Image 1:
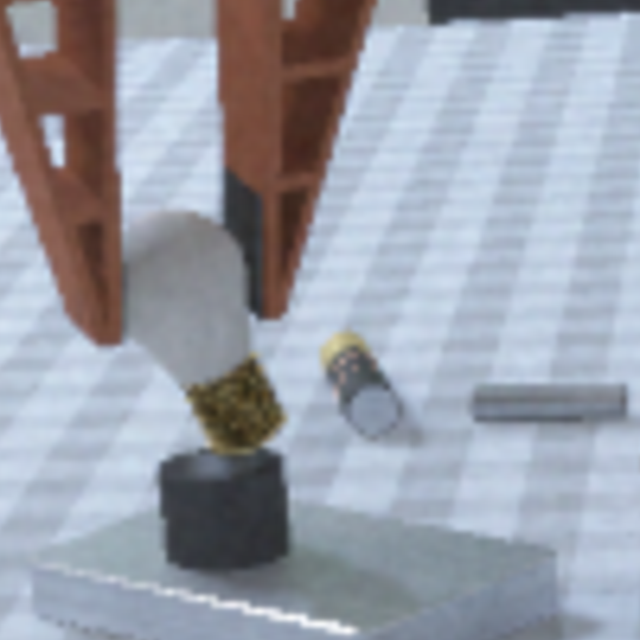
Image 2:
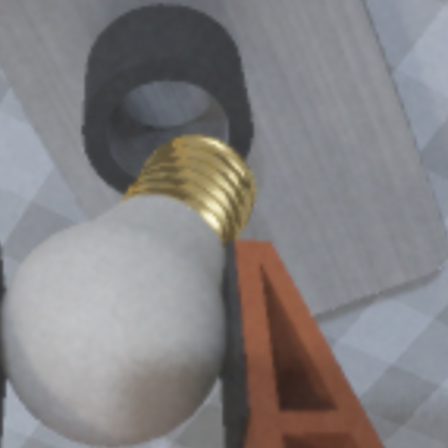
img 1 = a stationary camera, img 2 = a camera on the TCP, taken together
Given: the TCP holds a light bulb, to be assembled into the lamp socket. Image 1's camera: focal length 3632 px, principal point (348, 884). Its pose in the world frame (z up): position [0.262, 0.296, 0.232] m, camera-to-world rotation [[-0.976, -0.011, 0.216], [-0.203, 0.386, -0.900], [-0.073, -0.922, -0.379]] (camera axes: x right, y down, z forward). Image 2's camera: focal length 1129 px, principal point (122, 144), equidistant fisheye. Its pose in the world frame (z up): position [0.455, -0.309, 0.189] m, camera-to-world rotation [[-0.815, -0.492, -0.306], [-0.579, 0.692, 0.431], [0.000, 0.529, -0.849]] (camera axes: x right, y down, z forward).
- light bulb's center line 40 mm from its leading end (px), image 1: (143, 219)
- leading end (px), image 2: (203, 182)
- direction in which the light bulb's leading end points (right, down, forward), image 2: [0.37, -0.49, 0.79]
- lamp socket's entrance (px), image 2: (168, 134)
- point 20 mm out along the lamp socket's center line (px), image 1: (209, 342)
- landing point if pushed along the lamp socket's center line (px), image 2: (200, 160)
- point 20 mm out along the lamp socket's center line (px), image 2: (174, 233)

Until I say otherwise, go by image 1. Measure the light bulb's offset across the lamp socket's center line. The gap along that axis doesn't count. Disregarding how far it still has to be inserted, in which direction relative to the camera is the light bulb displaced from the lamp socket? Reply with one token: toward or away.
toward

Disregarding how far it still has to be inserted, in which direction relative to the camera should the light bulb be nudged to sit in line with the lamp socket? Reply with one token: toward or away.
away
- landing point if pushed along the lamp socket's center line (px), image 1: (252, 464)
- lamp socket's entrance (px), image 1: (220, 463)
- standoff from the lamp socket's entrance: 5 mm
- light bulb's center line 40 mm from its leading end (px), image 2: (67, 407)

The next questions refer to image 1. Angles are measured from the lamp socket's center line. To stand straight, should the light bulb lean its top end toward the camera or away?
away

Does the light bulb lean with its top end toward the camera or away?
toward
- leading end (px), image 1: (250, 435)
